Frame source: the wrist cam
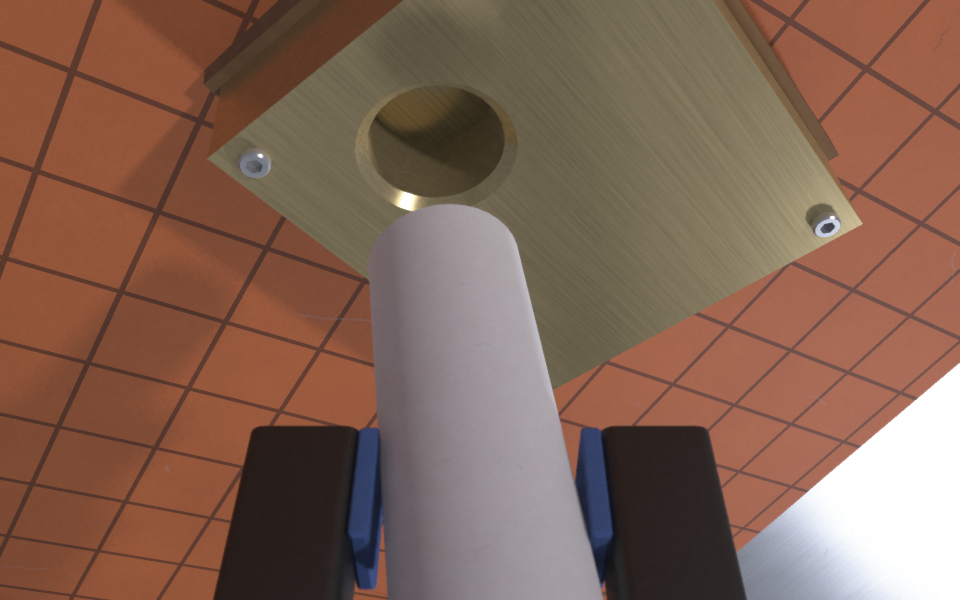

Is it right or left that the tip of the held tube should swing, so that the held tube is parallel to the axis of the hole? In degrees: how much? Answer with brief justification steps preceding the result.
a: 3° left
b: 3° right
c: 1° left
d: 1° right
Tip at [444, 265]
50 mm back along its center line: [488, 563]
If it were straight, that would be at [469, 580]
The difference has a component of 20.7 px right
At about 9.19 px/mm, that's 20.7 / 9.19 = 2.3 mm
Its back end leans asin(2.3 / 50) = 3° that way, so its tip points left
So: b

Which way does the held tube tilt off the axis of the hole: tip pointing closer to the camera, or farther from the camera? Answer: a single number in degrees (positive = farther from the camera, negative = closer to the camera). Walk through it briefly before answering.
Tip at [444, 265]
50 mm back along its center line: [488, 563]
If it were straight, that would be at [469, 580]
The difference has a component of 14.0 px closer to the camera
At about 4.41 px/mm, that's 14.0 / 4.41 = 3.2 mm
Its back end leans asin(3.2 / 50) = 4° that way, so its tip points farther from the camera
So: 4

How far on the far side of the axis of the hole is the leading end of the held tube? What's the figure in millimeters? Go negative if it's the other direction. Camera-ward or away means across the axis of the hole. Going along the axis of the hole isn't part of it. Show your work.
Tip at [444, 265], hole at [436, 151]
Gap along the axis ≈ 29.1 mm
Pushed straight in, it lands at [434, 145]
Its miss has a component of 6.7 px closer to the camera
Scale that way ≈ 4.79 px/mm
Offset = 6.7 / 4.79 = 1.4 mm
So: -1.4

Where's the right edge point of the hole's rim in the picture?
[505, 146]

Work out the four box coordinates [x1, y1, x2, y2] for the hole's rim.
[367, 92, 505, 204]

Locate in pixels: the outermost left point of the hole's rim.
[367, 156]

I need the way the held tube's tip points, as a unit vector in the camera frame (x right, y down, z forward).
[-0.12, -0.67, 0.73]

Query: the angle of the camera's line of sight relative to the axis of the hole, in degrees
37

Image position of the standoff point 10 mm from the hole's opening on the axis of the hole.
[439, 189]
